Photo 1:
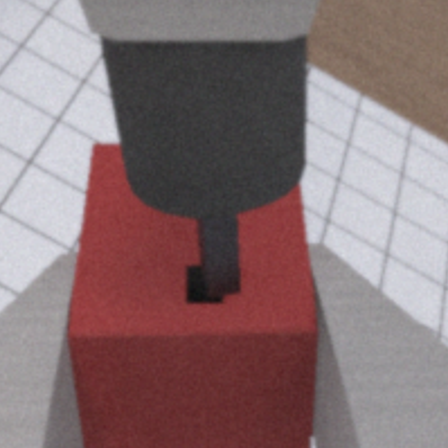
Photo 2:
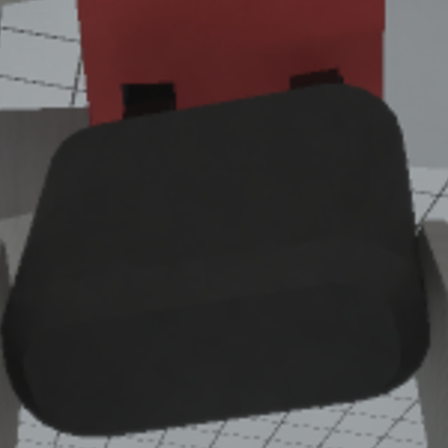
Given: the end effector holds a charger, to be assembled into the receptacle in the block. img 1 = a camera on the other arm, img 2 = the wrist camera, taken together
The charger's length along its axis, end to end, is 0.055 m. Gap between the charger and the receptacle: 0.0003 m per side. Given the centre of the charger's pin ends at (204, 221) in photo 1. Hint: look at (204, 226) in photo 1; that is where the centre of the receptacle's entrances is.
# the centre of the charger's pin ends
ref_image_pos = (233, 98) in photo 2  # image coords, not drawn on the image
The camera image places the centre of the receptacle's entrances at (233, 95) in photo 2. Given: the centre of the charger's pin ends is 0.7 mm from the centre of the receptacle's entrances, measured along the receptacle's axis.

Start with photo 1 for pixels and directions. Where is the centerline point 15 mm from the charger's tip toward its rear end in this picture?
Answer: (197, 131)
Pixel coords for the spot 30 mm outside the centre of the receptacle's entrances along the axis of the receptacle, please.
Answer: (197, 24)
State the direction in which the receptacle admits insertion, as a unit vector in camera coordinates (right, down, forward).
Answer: [0.03, 0.77, 0.63]
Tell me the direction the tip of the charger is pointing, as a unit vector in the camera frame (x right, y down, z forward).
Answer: [0.06, 0.74, 0.66]
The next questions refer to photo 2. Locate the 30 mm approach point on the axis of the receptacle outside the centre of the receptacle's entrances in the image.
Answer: (234, 224)
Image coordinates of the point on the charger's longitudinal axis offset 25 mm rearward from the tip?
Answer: (225, 198)
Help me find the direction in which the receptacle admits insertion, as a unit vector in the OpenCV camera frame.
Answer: [-0.01, -0.53, 0.85]
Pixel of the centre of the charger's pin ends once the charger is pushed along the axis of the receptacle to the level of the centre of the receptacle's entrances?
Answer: (233, 95)
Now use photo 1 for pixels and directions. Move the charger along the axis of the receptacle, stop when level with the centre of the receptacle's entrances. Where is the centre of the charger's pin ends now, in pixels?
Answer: (204, 225)
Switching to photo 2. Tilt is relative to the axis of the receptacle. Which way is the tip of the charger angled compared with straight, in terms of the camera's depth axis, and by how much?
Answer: Away from the camera, 1.6°
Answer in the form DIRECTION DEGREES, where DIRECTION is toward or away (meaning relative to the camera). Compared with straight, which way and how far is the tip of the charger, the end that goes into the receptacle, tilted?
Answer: away 1.6
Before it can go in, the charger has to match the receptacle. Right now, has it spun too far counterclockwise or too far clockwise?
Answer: counterclockwise
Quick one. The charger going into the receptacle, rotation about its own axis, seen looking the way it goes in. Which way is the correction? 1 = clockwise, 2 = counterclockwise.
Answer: 1
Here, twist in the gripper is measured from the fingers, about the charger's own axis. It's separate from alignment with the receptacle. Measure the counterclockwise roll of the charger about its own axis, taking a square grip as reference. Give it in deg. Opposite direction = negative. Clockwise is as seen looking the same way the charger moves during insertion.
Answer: 10.8
